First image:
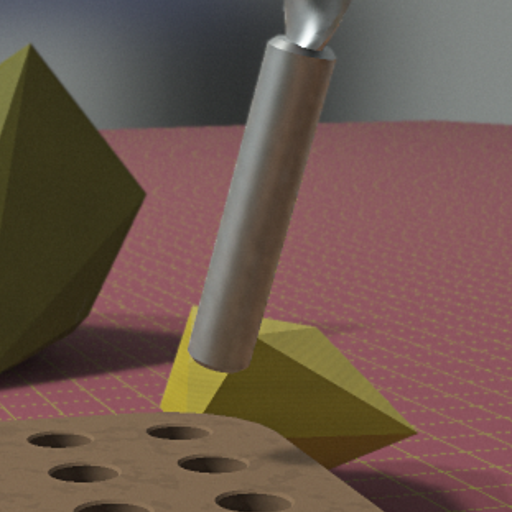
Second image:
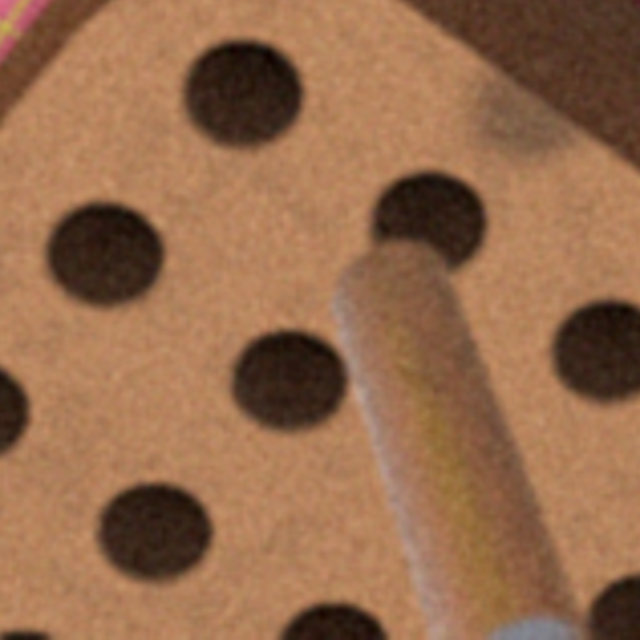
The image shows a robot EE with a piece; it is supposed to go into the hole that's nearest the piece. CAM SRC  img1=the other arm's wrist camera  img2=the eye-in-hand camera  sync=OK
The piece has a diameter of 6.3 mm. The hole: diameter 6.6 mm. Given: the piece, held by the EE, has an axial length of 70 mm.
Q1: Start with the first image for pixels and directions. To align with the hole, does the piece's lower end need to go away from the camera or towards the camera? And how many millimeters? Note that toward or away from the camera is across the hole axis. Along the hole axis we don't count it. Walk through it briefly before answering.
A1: The first image: leading end at x=217, y=362, hole at x=213, y=463
The second image: leading end at x=389, y=287, hole at x=430, y=225
Let g be the gap along the axis, d the offset away from the first image's camera, and s the offset to the right in the first image
s ≈ 0.2 mm
In the first image it looks 10.0 mm out along the axis: 0.96 g + 0.27 d = 10.0
In the second image it looks 3.4 mm out along the axis: 0.52 g - 0.61 d - 0.59 s = 3.4
Solving: g = 9.7 mm, d = 2.5 mm
=> towards, 2.5 mm

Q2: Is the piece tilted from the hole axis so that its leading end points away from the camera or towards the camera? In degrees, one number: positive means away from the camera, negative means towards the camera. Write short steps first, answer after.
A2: If it were straight, the piece would be seen about 78° from end-on
It's seen about 69° from end-on
Its back end leans 78 - 69 = 9° towards the camera, so its leading end points away from the camera
=> 9

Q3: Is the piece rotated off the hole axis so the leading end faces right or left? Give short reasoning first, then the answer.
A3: Leading end at x=217, y=362
30 mm back along its center line: x=299, y=60
If it were straight, that would be at x=220, y=47
The difference has a component of 78.0 px right
At about 11.04 px/mm, that's 78.0 / 11.04 = 7.1 mm
Its back end leans asin(7.1 / 30) = 14° that way, so its leading end points left
=> left
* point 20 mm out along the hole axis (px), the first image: x=215, y=261
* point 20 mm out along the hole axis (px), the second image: x=392, y=444
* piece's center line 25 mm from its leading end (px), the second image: x=495, y=592
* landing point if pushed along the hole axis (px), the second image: x=408, y=190
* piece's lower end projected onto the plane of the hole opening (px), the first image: x=216, y=456

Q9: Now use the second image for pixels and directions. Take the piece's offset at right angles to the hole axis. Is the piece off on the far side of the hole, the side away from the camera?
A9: No

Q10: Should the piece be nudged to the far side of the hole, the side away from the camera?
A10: Yes

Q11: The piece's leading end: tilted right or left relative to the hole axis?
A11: left
